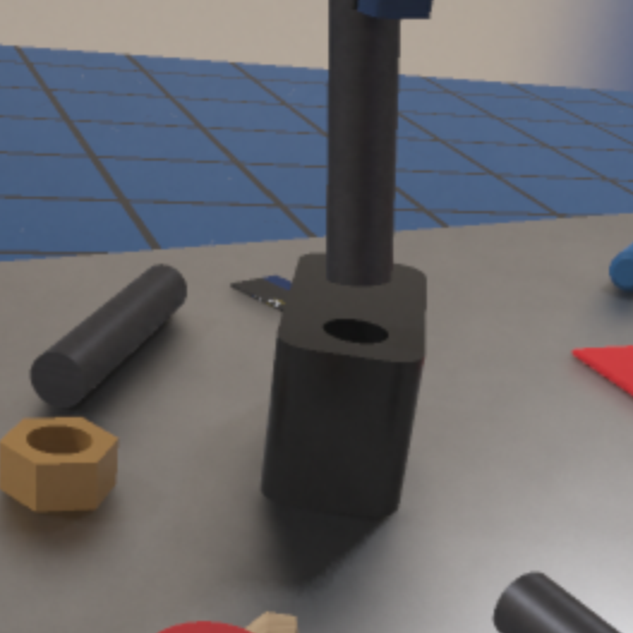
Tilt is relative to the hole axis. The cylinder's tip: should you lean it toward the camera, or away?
away
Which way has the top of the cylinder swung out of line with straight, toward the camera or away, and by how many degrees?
Away from the camera, 4°
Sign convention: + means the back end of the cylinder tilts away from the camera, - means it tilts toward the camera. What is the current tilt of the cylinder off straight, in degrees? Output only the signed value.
+4
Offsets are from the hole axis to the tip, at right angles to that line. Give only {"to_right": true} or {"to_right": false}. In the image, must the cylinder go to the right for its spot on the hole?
{"to_right": true}
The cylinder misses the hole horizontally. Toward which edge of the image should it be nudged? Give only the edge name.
right
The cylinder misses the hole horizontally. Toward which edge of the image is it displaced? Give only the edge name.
left
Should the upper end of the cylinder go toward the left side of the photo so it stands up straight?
No
